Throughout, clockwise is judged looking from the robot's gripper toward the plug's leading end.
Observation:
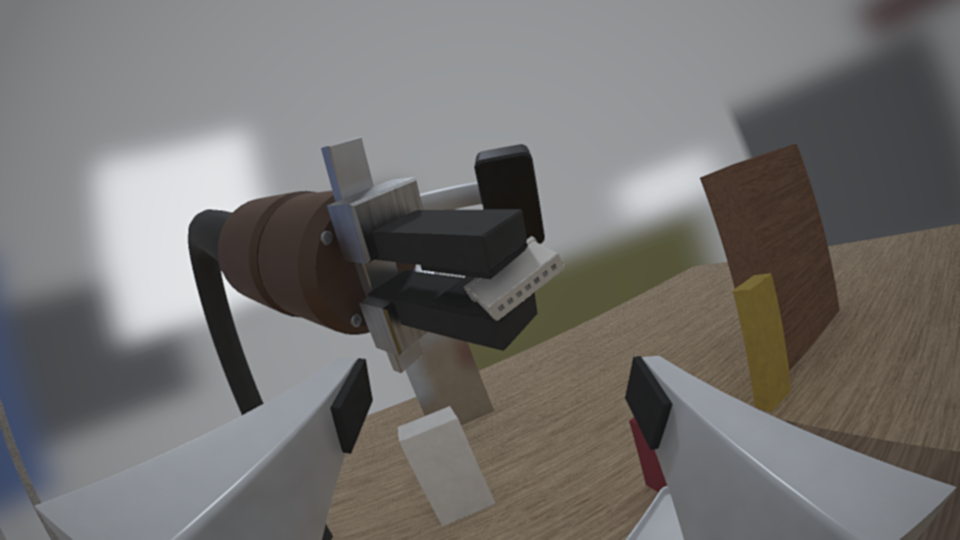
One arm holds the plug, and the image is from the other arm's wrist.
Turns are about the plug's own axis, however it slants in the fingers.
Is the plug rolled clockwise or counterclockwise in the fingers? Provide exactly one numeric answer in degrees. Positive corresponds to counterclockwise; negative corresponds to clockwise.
-19
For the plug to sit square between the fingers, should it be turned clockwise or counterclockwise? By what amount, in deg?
Counterclockwise, 19 degrees
